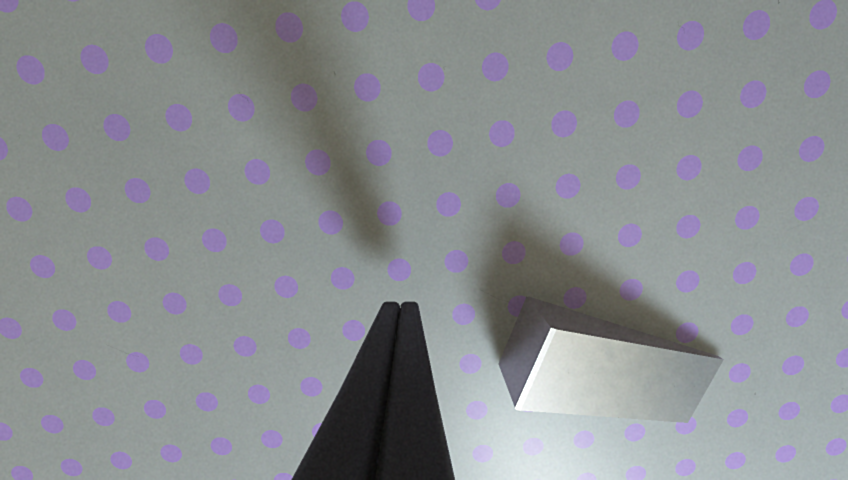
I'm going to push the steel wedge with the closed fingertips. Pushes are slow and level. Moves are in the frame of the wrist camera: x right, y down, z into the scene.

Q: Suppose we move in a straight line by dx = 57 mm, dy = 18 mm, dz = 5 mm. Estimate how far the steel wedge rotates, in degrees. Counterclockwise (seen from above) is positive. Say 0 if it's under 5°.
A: 0

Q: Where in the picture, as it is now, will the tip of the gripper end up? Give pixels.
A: (544, 357)

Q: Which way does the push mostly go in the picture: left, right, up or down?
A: right

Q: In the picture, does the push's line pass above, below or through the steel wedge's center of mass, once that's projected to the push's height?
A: Through it
